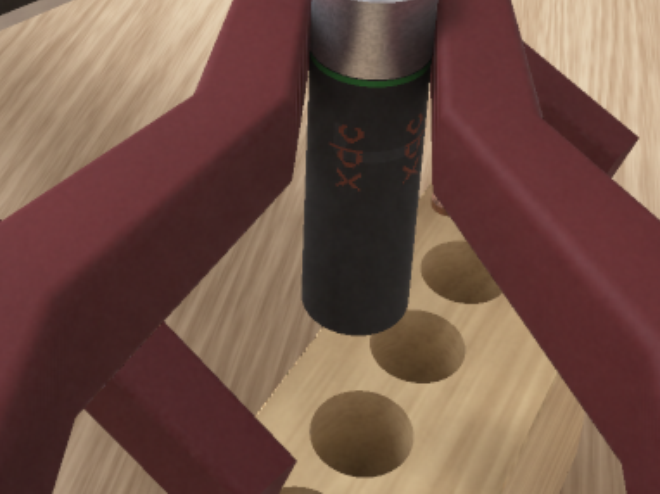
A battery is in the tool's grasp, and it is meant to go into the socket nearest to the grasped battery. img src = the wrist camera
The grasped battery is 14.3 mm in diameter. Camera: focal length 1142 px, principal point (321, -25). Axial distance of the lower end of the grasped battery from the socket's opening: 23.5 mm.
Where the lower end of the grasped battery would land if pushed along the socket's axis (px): (346, 418)
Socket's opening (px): (361, 432)
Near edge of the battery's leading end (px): (351, 337)
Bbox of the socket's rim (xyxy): [309, 390, 413, 477]
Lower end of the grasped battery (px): (354, 297)

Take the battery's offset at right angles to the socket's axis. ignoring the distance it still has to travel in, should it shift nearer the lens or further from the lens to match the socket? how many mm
nearer the lens, 2.1 mm

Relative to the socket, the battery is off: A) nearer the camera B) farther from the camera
B
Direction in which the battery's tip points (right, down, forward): [-0.03, 0.88, 0.48]

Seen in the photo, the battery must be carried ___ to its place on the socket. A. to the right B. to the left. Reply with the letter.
A
